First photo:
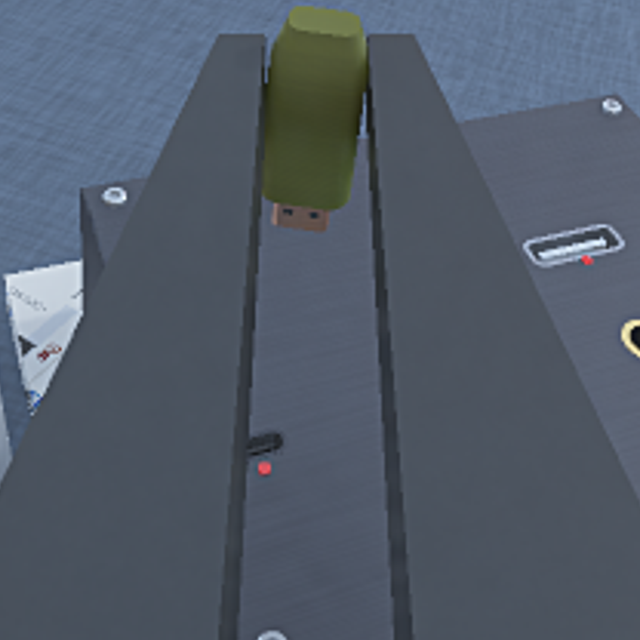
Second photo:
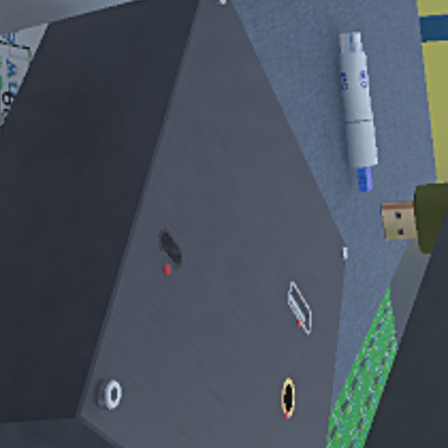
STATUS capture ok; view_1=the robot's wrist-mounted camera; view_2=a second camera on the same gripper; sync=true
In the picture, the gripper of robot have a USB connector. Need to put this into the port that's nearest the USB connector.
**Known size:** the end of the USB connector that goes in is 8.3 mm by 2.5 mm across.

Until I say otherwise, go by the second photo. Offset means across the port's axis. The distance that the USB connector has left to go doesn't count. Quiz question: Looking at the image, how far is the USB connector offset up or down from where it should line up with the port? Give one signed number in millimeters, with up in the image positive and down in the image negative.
+1.8 mm
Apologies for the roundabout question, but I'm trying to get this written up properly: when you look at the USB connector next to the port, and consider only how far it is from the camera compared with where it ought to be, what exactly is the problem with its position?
It's too far from the camera
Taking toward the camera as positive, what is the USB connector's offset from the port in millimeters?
-8.8 mm
